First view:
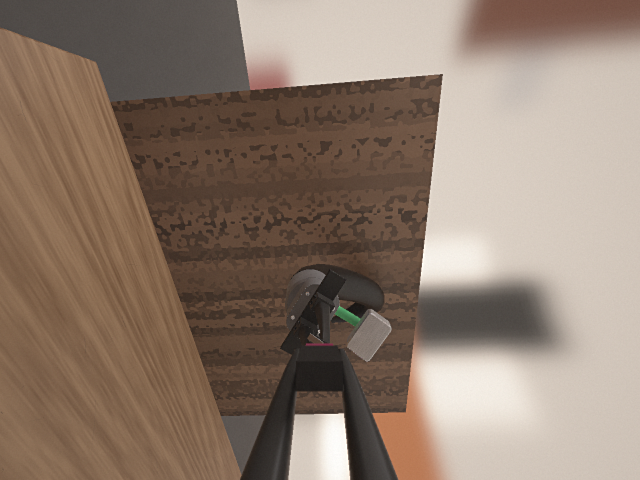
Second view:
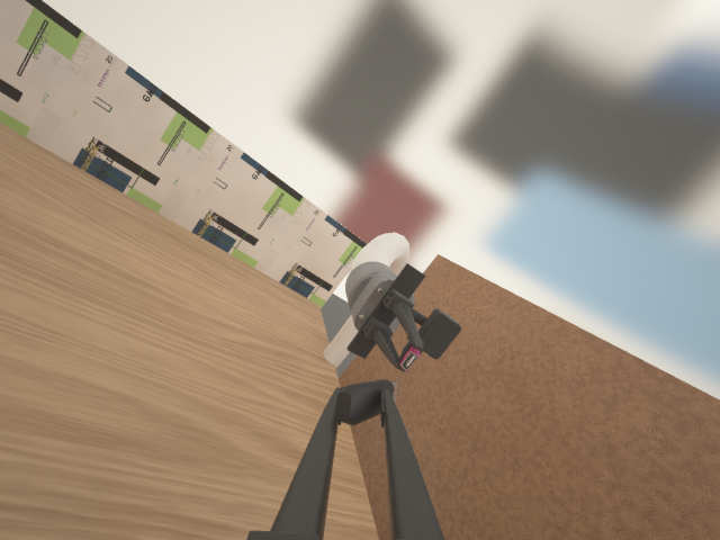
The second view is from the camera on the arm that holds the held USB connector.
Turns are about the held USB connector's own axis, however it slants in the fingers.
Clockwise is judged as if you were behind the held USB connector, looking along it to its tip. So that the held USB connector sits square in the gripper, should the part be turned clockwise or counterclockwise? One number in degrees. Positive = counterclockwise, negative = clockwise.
7

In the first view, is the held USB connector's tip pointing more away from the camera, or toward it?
toward

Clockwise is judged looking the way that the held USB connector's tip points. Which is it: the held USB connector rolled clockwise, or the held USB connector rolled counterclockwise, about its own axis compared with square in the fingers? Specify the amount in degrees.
7° clockwise

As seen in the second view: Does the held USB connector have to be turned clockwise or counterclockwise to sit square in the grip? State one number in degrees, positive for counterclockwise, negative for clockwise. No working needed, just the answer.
7
